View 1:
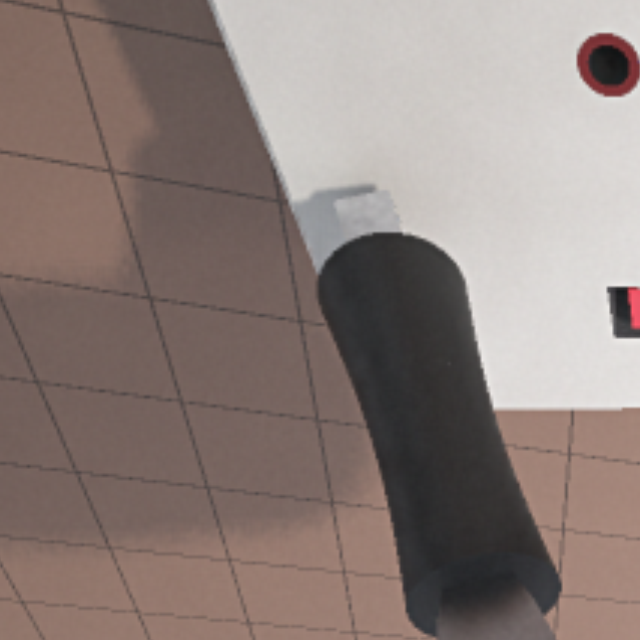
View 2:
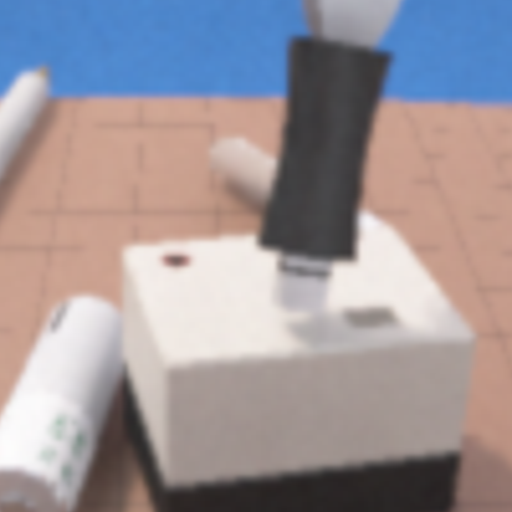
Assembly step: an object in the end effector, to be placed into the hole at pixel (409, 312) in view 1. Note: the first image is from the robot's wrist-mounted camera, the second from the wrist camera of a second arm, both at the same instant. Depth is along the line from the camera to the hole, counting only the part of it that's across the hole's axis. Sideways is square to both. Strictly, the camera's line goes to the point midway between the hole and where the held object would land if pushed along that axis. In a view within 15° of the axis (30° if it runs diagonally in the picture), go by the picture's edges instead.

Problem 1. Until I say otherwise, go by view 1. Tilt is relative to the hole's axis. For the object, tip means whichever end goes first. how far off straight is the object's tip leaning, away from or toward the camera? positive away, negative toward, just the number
-5.0°
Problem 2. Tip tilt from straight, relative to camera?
5.0° toward the camera.
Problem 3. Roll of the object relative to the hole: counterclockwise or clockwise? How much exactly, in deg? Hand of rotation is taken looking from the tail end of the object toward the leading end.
0.0 degrees
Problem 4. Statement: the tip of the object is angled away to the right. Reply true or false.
false
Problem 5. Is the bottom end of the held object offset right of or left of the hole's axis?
Left
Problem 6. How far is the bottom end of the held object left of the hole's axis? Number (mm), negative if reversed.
6.1
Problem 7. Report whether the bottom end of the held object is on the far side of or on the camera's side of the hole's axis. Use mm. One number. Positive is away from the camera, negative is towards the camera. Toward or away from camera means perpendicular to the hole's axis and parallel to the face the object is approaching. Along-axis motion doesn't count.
-14.7
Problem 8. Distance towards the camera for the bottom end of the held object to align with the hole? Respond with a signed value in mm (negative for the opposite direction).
-14.7
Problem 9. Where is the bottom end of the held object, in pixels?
(372,222)
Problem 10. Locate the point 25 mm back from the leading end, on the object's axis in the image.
(424,395)
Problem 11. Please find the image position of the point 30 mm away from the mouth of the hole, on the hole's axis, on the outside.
(382,483)
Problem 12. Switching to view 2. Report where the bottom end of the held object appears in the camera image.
(296,309)
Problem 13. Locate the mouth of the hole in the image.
(372,315)
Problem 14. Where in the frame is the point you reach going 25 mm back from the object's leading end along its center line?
(318,183)
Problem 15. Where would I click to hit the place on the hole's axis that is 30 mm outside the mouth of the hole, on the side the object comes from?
(384,177)
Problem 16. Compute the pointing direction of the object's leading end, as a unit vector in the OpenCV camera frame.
[-0.15, 0.95, 0.28]
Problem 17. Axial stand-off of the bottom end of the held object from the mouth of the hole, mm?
3.0 mm
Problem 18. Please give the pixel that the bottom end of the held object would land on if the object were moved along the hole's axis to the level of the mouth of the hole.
(296,322)
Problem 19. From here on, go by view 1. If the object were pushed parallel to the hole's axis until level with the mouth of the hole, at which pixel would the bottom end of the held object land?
(375,206)
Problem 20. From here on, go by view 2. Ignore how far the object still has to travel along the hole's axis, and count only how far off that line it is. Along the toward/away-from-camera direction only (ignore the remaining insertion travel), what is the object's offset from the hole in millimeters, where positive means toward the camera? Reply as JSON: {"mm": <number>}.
{"mm": 5.2}
